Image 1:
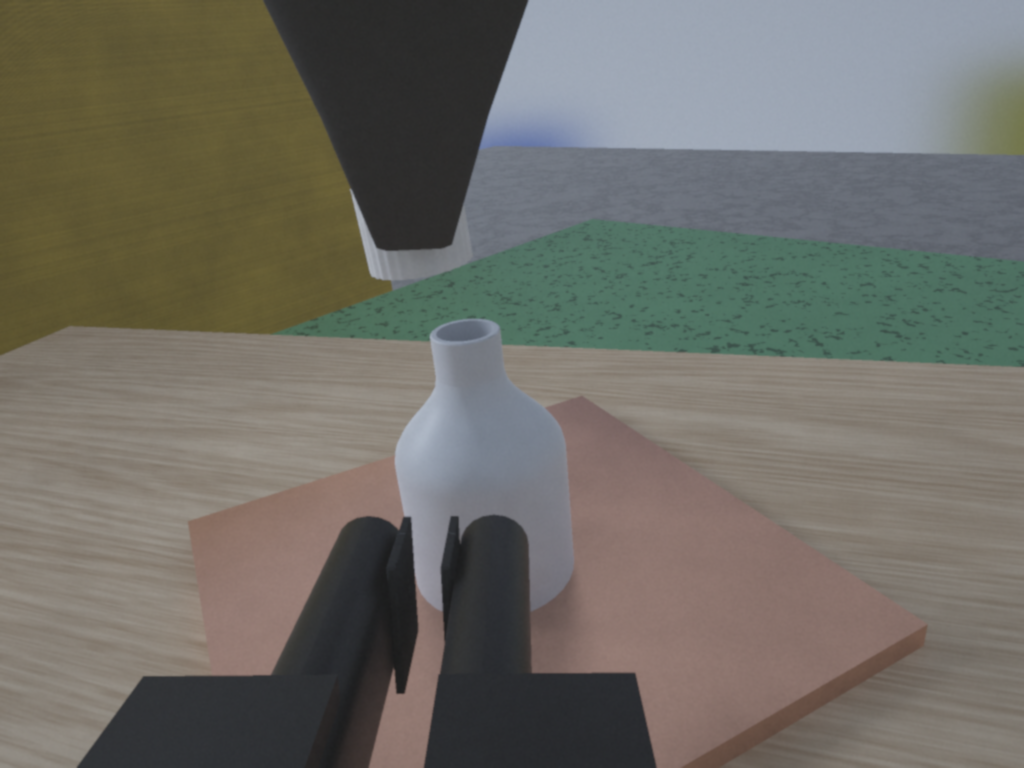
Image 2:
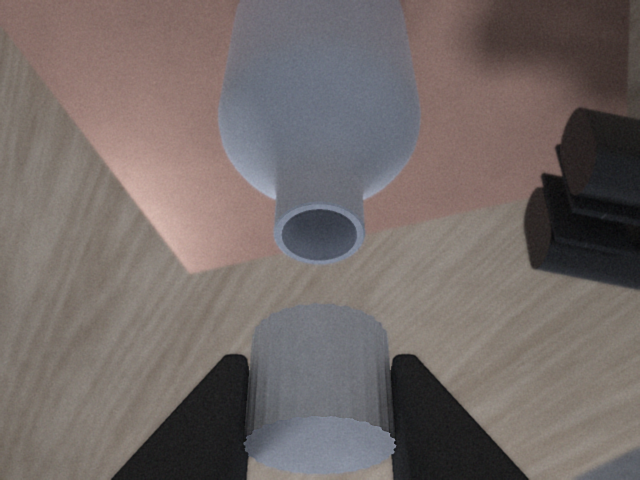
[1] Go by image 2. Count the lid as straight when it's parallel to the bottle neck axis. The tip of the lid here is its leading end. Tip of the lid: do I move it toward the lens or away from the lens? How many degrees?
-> Away from the lens, 3°
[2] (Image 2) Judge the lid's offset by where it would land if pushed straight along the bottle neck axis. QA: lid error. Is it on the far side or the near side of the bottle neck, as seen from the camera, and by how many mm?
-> Far side, 6.9 mm
